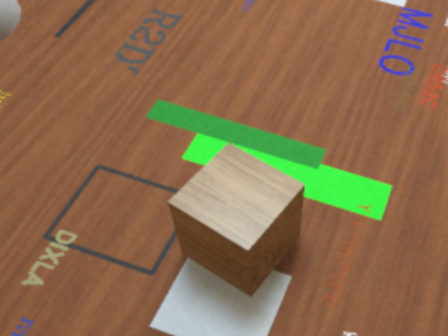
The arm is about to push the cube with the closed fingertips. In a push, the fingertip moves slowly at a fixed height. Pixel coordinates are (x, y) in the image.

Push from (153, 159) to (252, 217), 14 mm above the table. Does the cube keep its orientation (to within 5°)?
No.
